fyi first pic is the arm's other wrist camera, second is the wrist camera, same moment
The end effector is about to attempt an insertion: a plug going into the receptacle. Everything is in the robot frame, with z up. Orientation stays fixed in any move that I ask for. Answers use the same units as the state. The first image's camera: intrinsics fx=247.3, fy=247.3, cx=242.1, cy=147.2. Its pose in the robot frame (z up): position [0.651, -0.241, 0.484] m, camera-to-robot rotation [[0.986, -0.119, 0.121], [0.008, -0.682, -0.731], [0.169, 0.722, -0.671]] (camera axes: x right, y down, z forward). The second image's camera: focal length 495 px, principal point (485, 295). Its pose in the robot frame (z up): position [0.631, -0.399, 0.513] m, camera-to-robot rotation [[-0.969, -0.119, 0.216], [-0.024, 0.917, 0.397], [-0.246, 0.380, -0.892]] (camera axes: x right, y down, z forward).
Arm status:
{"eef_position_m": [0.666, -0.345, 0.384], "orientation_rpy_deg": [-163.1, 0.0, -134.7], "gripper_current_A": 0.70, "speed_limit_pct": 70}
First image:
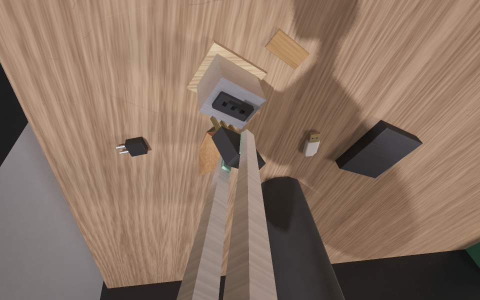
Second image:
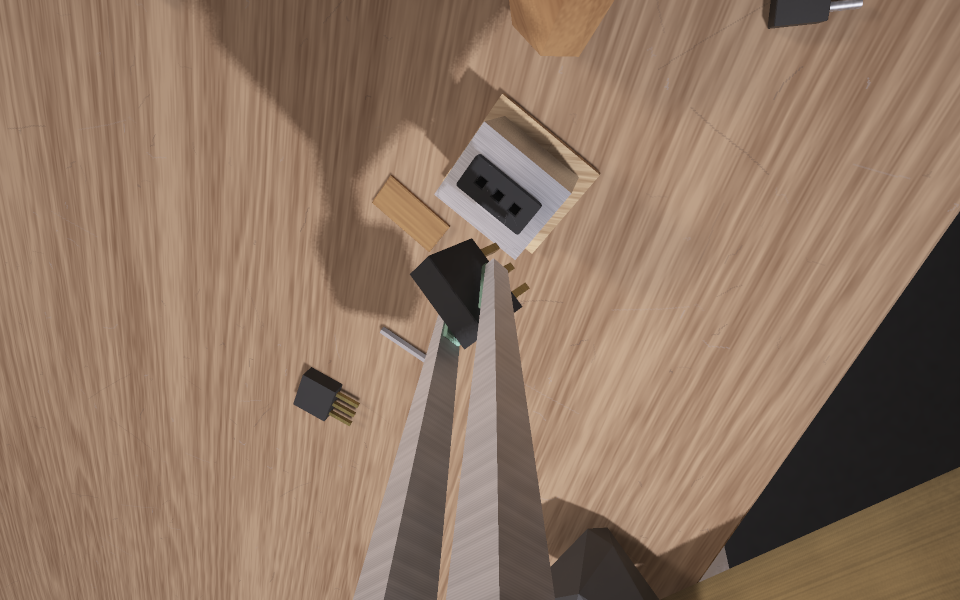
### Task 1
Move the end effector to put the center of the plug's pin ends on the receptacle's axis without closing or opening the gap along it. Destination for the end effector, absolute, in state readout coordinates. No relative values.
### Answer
[0.678, -0.361, 0.384]

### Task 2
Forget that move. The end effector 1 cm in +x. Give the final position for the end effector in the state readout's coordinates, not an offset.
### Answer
[0.676, -0.345, 0.384]
